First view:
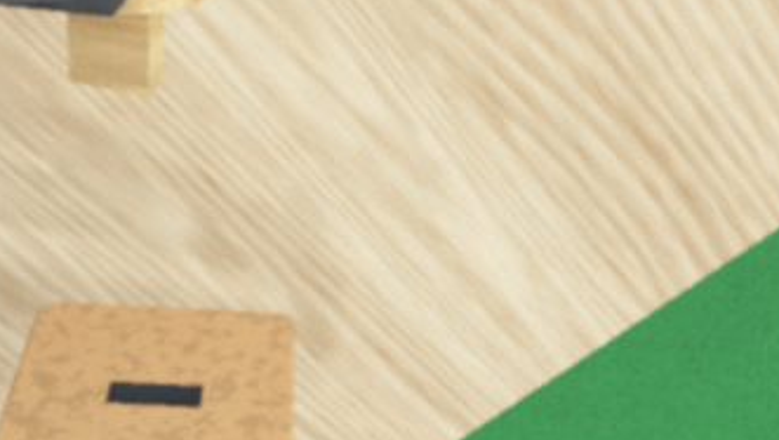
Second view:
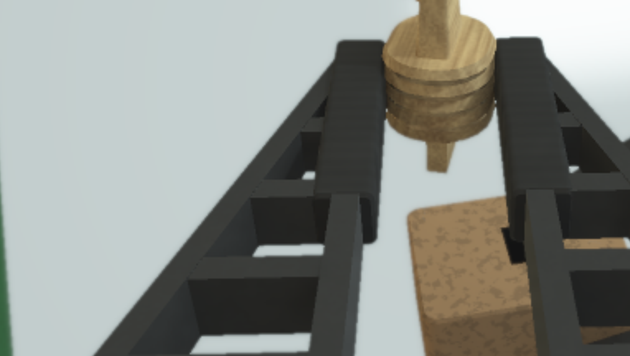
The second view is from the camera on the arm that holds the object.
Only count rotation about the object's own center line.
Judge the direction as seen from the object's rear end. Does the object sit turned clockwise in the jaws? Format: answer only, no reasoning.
yes

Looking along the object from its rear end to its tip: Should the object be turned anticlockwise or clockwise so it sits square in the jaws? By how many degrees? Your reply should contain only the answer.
12° anticlockwise

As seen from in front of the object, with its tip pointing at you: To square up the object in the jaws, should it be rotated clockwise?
yes

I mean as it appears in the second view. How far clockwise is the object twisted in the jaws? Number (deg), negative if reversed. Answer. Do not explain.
12
